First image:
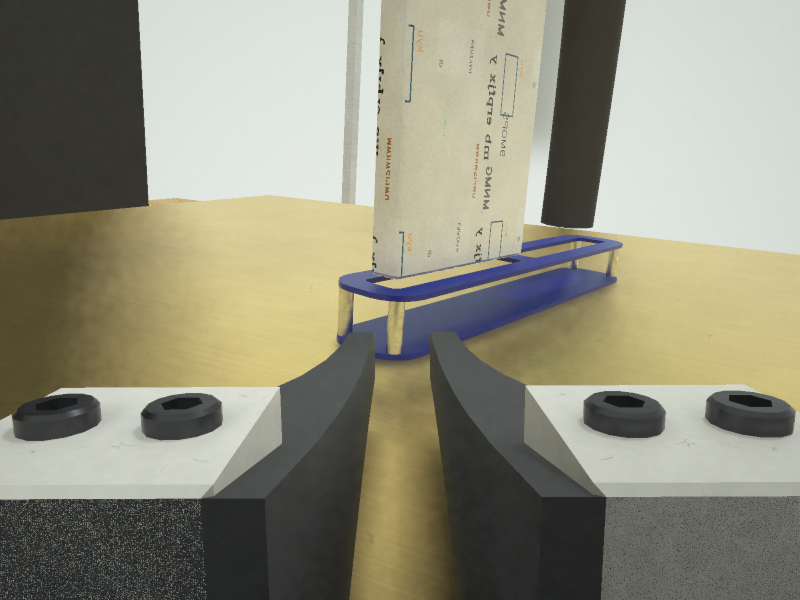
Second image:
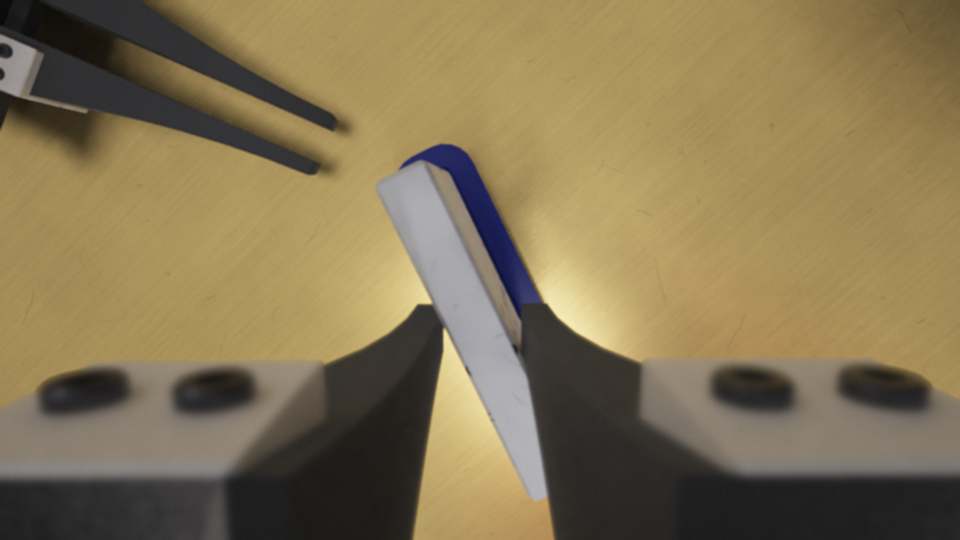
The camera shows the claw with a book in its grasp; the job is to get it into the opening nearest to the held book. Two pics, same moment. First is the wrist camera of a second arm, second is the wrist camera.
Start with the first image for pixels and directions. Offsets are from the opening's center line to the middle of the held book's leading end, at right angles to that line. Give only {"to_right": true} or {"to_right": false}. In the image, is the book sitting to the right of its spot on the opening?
{"to_right": true}
